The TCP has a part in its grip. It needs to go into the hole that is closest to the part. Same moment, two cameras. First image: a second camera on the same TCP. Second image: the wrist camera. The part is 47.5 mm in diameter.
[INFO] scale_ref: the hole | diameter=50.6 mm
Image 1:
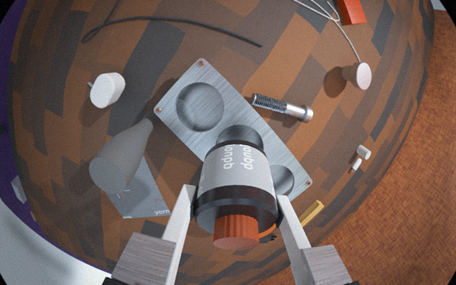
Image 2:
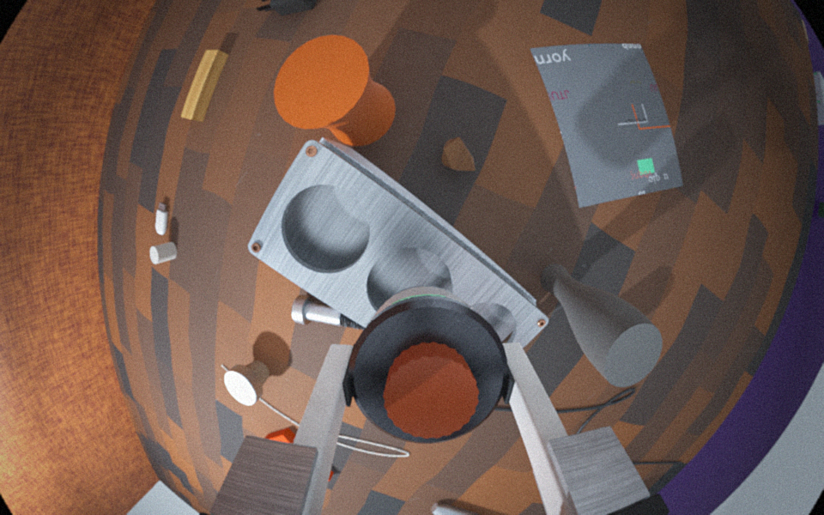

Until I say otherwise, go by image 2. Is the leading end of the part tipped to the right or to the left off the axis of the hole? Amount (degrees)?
1° right
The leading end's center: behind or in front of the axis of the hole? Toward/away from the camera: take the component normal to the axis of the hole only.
behind
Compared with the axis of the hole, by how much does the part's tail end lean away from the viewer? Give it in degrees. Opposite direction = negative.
-22
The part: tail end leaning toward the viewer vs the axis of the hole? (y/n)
yes
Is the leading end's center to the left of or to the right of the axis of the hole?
right
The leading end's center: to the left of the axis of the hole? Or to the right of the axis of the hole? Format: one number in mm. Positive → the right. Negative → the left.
4
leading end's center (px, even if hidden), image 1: (236, 164)
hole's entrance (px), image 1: (239, 149)
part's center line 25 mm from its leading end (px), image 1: (236, 191)
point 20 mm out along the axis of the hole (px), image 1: (240, 155)
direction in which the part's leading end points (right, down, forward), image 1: [0.03, -0.62, 0.78]
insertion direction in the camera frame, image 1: [0.03, -0.29, 0.96]
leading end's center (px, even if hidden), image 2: (424, 338)
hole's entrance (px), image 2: (409, 288)
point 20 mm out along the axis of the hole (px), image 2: (411, 306)
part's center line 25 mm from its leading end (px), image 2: (426, 355)
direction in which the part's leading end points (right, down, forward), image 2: [0.01, -0.02, 1.00]
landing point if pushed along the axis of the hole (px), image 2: (417, 291)
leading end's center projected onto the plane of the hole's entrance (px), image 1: (235, 147)
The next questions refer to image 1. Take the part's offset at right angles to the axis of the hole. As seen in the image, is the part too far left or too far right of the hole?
Too far left
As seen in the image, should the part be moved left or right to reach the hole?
Right
